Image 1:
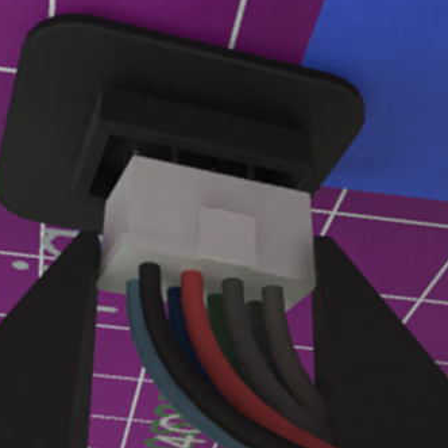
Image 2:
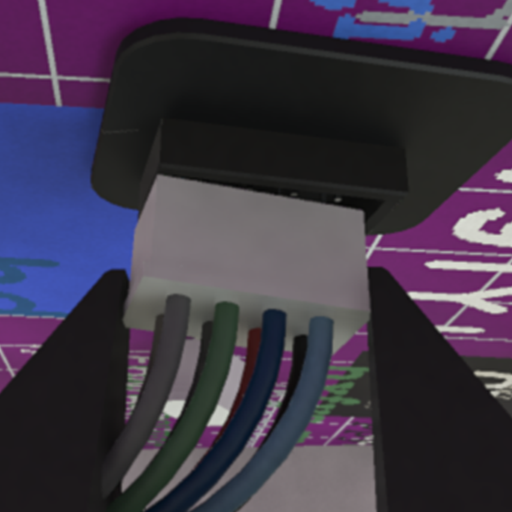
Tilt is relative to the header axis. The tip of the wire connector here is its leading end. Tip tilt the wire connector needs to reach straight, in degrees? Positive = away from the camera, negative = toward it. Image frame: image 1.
+7°
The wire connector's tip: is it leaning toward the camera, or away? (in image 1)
toward
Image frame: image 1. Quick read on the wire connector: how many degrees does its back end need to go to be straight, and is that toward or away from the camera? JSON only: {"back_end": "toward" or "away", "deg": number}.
{"back_end": "toward", "deg": 7}
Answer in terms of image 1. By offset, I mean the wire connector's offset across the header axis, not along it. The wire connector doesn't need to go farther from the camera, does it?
No, it doesn't.
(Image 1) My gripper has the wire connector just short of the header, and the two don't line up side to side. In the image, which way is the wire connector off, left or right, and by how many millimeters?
Right, 2.7 mm
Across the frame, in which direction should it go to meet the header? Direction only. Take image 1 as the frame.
left
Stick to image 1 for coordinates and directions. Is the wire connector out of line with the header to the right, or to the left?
right
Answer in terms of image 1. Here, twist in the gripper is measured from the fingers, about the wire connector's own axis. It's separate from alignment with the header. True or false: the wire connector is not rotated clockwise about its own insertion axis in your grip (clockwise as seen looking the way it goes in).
False
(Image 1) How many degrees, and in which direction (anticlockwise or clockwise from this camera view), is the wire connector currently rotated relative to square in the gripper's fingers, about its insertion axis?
21°, clockwise
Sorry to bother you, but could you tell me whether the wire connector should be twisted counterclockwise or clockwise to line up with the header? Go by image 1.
Counterclockwise
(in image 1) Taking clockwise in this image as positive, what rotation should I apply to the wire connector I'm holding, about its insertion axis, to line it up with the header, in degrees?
-3°
